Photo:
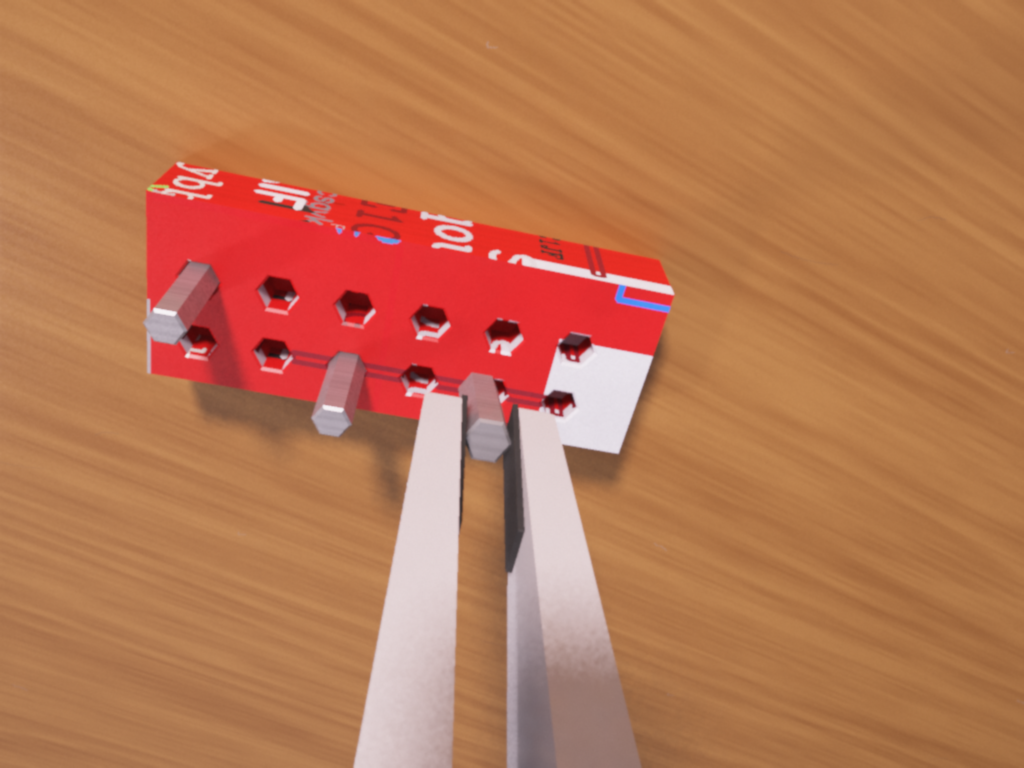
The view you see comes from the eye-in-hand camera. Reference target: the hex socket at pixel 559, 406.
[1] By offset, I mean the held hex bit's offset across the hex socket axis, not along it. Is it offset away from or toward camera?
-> Toward
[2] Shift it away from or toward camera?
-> Away
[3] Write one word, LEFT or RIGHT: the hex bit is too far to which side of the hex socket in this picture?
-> LEFT
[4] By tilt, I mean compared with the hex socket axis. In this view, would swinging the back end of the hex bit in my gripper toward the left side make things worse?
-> No
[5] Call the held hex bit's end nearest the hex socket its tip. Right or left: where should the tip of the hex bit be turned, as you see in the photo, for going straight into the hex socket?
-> right
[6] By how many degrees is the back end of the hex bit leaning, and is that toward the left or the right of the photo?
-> 4.7°, toward the right.
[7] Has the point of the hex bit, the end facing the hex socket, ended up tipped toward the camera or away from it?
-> Away from it
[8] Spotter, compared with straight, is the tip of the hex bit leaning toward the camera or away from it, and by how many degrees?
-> Away from the camera, 16.2°
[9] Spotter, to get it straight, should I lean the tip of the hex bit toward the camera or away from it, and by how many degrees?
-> Toward the camera, 16.2°
